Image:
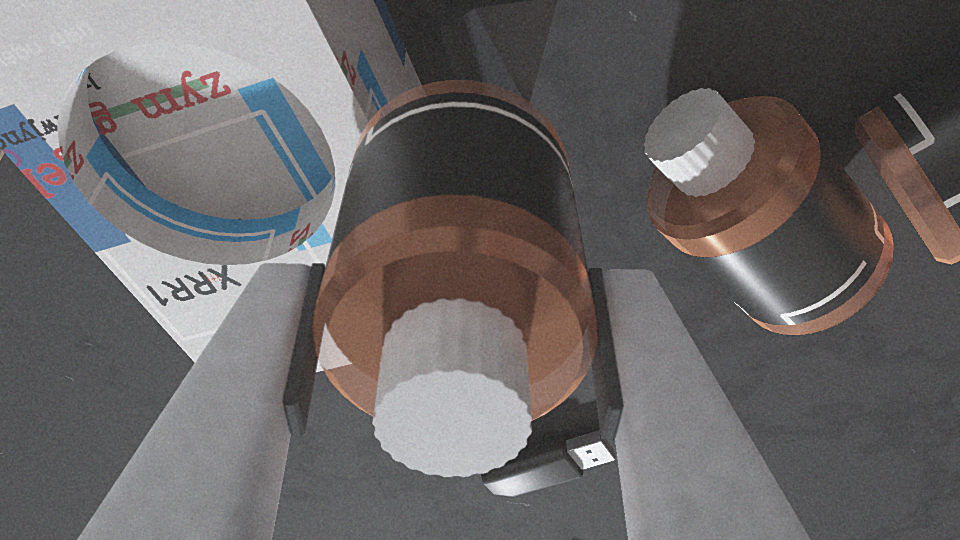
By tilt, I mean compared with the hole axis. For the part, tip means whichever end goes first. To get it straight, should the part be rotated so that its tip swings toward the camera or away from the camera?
Toward the camera
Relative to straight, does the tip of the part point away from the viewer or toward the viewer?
away
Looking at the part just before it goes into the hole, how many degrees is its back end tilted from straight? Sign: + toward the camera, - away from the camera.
+5°
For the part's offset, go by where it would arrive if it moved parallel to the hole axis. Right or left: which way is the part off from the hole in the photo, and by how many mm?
Right, 42.6 mm
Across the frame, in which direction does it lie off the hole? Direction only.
right
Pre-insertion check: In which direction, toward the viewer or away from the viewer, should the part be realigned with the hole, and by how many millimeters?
Away from the viewer, 13.4 mm
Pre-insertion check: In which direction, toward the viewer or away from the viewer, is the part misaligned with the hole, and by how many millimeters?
Toward the viewer, 13.4 mm
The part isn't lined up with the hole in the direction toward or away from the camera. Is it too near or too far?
Too near
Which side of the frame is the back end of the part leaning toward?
Left
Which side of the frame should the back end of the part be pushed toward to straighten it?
Right
